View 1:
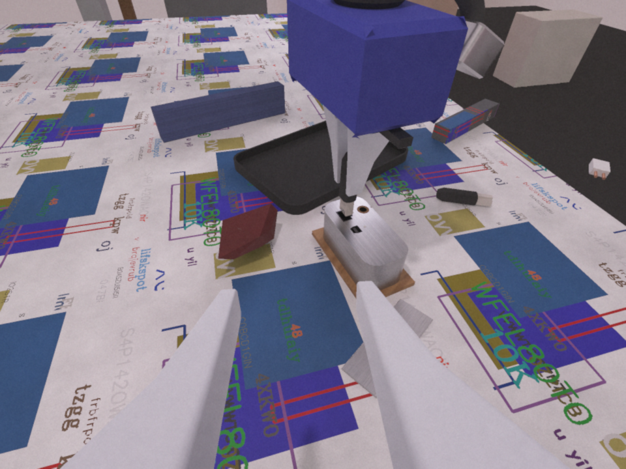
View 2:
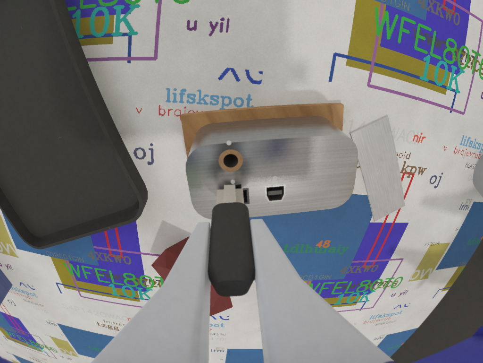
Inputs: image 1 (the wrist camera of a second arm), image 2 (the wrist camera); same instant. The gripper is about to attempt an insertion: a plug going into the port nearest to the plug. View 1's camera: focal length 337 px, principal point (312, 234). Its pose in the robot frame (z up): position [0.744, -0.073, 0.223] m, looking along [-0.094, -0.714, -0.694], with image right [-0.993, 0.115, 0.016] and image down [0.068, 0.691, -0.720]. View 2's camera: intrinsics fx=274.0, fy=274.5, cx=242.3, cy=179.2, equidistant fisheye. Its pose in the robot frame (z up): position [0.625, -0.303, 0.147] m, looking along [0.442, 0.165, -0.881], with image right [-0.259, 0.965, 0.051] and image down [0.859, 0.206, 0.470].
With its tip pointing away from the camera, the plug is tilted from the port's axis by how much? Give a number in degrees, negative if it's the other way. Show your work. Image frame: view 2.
Tip at (230, 195)
50 mm back along its center line: (231, 277)
If it were straight, that would be at (232, 277)
The difference has a component of 0.0 px away from the camera
At about 2.09 px/mm, that's 0.0 / 2.09 = 0.0 mm
Its back end leans asin(0.0 / 50) = 0° that way
Answer: 0
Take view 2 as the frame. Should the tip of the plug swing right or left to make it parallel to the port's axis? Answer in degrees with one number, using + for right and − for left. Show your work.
Tip at (230, 195)
50 mm back along its center line: (231, 277)
If it were straight, that would be at (232, 277)
The difference has a component of 0.8 px left
At about 3.21 px/mm, that's 0.8 / 3.21 = 0.2 mm
Its back end leans asin(0.2 / 50) = 0° that way
Answer: 0
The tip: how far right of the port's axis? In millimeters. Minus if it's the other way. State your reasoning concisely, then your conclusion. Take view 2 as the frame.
Tip at (230, 195), port at (234, 197)
Gap along the axis ≈ 2.1 mm
Pushed straight in, it lands at (230, 192)
Its miss has a component of 4.0 px left
Scale that way ≈ 2.13 px/mm
Offset = 4.0 / 2.13 = 1.9 mm
Answer: -1.9
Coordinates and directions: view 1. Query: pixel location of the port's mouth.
(343, 215)
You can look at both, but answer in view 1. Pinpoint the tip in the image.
(345, 211)
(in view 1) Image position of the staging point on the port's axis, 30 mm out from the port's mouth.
(347, 186)
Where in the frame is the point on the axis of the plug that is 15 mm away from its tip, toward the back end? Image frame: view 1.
(347, 197)
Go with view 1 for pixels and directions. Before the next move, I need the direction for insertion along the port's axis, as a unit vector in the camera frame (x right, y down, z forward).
[-0.02, 0.72, 0.69]
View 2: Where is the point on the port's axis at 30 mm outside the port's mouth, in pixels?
(236, 238)
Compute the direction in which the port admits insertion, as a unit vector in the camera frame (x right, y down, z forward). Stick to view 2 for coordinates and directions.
[-0.05, -0.47, 0.88]
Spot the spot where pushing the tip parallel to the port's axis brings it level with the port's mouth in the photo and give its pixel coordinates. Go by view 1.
(345, 213)
